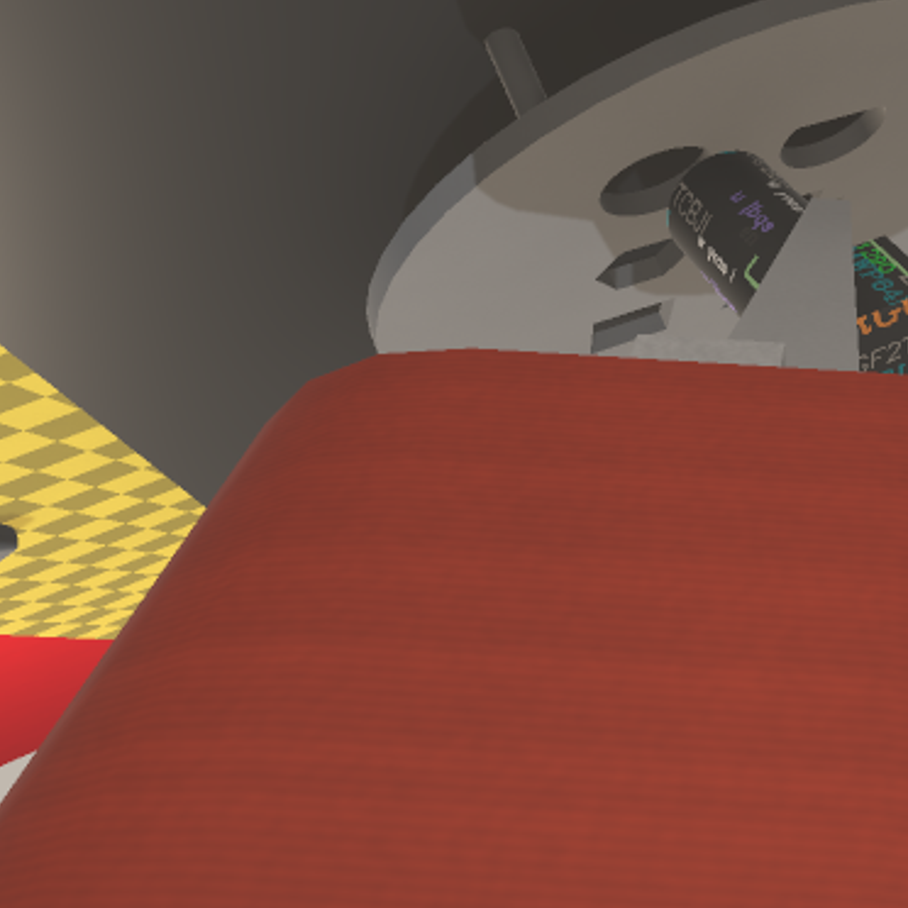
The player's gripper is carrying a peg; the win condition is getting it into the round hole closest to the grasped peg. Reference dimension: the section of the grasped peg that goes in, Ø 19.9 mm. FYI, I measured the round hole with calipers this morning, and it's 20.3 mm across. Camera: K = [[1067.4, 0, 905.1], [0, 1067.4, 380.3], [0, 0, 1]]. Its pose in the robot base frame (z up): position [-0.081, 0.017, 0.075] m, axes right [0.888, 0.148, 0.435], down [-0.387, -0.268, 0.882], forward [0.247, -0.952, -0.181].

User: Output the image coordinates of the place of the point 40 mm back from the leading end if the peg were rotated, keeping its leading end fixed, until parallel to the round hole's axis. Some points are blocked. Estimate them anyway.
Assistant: (823, 420)
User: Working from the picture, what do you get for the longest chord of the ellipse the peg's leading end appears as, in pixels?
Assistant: 108 px
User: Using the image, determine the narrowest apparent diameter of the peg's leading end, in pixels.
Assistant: 85 px
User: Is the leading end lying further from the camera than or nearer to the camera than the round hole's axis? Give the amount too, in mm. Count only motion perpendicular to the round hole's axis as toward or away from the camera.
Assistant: further, 1.4 mm
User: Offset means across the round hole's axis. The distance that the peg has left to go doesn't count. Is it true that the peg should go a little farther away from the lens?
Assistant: No
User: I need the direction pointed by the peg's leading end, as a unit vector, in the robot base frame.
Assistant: [-0.12, -0.50, -0.86]
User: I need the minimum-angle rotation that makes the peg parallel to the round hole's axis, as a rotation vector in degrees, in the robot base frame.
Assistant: [30, -7, 0]
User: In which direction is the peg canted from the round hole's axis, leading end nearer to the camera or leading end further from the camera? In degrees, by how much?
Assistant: further, 29°
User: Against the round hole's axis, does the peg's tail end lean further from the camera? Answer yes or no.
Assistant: no
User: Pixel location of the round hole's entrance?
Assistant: (659, 182)
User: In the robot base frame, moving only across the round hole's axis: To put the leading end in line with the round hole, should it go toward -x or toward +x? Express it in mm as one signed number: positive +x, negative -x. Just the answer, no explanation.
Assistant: -7.8
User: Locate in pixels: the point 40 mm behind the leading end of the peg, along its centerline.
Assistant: (849, 337)
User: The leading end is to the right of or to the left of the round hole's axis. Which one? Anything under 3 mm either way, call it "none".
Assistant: right
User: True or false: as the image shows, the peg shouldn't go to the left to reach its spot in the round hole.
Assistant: False
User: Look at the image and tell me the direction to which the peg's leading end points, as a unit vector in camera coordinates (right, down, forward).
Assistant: [-0.56, -0.57, 0.60]
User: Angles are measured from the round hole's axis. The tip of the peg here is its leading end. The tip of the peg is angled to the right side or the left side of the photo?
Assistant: It is angled to the left side.
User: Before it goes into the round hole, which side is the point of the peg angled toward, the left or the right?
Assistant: It's angled toward the left.
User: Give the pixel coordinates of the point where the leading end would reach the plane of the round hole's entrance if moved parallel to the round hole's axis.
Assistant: (704, 167)
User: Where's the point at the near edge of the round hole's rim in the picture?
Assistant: (645, 157)
